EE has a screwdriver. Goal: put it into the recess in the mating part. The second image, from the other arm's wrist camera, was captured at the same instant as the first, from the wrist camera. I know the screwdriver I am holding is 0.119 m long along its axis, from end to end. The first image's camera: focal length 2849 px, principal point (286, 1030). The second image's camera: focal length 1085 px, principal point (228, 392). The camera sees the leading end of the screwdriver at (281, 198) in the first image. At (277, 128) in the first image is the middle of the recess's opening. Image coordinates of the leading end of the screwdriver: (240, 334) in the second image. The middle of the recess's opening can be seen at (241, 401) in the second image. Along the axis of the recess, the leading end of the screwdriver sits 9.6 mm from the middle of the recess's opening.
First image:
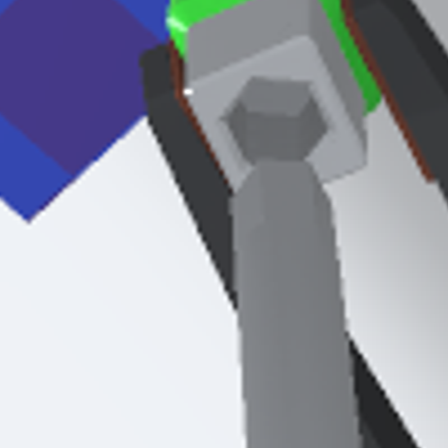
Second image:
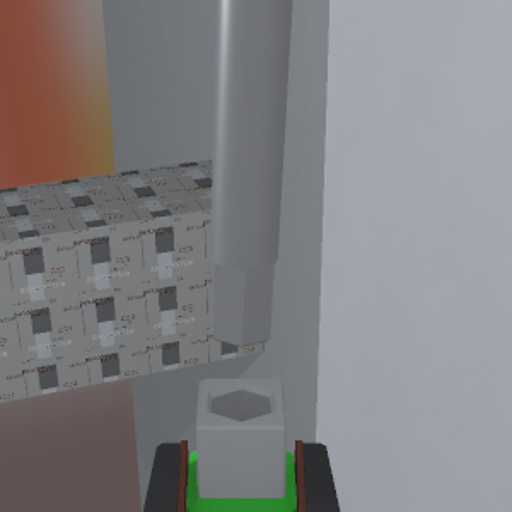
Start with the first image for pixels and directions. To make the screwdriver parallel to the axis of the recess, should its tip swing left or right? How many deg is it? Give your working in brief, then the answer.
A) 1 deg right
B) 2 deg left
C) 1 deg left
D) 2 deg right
Tip at (281, 198)
20 mm back along its center line: (293, 335)
If it were straight, that would be at (283, 339)
The difference has a component of 10.0 px right
At about 14.03 px/mm, that's 10.0 / 14.03 = 0.7 mm
Its back end leans asin(0.7 / 20) = 2° that way, so its tip points left
Answer: D

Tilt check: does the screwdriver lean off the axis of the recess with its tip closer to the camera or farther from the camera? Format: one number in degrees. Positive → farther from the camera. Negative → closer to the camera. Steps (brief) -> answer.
If it were straight, the screwdriver would be seen about 29° from end-on
It's seen about 28° from end-on
Its back end leans 29 - 28 = 1° closer to the camera, so its tip points farther from the camera
Answer: 1

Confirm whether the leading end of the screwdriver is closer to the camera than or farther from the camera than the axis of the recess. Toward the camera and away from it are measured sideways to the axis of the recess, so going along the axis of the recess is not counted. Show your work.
The first image: tip at (281, 198), recess at (277, 128)
The second image: tip at (240, 334), recess at (241, 401)
Let g be the gap along the axis, d the offset away from the first image's camera, and s the offset to the right in the first image
s ≈ 0.2 mm
In the first image it looks 5.1 mm out along the axis: 0.46 g + 0.89 d = 5.1
In the second image it looks 7.9 mm out along the axis: 0.86 g - 0.46 d - 0.2 s = 7.9
Solving: g = 9.6 mm, d = 0.8 mm
Answer: Farther
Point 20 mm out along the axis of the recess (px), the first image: (278, 260)
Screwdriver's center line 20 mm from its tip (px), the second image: (247, 171)
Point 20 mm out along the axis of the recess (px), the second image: (241, 251)
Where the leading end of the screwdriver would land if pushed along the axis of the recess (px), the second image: (241, 404)
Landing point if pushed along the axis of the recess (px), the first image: (280, 136)
